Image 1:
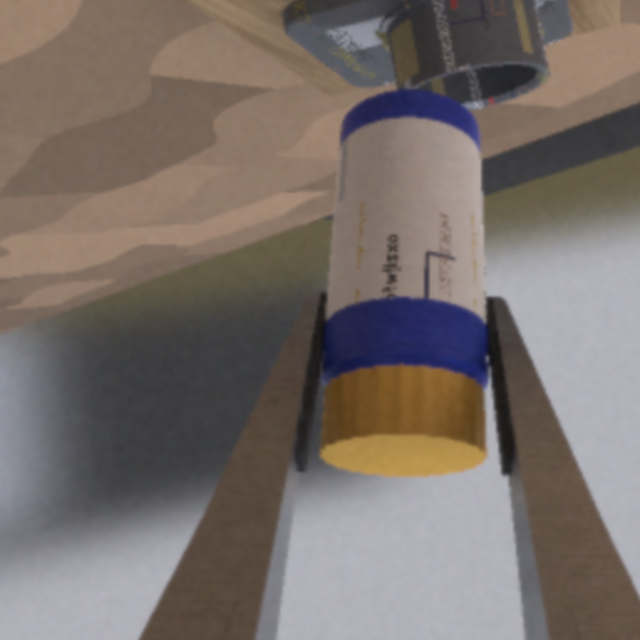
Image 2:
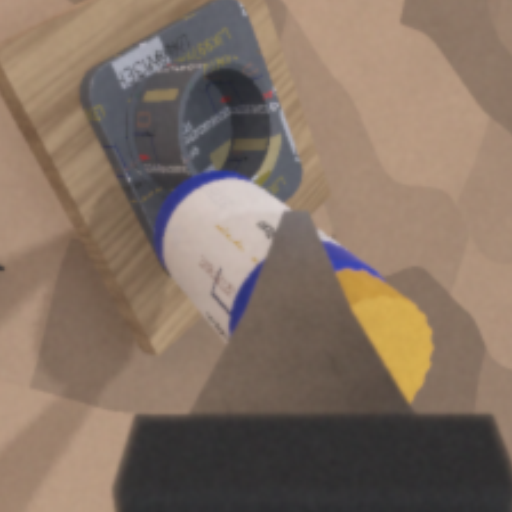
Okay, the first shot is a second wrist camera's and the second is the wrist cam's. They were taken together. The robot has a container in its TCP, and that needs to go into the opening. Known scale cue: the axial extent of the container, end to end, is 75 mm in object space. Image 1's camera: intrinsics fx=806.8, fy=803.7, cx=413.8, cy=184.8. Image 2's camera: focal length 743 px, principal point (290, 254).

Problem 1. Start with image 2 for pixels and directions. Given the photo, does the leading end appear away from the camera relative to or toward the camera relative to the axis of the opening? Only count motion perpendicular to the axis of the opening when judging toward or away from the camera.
Toward
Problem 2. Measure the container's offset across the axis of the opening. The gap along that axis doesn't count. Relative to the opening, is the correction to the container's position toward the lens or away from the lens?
Away from the lens
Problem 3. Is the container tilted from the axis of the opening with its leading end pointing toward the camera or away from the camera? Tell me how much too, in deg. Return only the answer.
19.0° away
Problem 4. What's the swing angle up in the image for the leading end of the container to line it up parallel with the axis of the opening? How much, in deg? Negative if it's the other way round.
-15.9
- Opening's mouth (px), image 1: (474, 89)
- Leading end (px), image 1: (410, 127)
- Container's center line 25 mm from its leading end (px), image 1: (408, 220)
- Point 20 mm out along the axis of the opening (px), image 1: (488, 161)
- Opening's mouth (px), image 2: (233, 128)
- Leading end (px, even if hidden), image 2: (210, 226)
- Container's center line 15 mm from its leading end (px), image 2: (233, 248)
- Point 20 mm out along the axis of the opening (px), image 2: (284, 127)
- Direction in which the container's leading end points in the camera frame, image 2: [-0.45, -0.38, 0.81]
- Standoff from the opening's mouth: 14.3 mm
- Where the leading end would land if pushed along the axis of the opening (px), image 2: (175, 222)
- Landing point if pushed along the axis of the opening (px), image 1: (399, 69)
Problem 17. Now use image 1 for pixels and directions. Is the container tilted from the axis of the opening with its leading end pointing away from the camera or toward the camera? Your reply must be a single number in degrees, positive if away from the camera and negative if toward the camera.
23.4
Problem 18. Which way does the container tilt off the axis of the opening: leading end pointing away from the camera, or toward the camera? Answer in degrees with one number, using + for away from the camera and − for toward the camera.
23.4
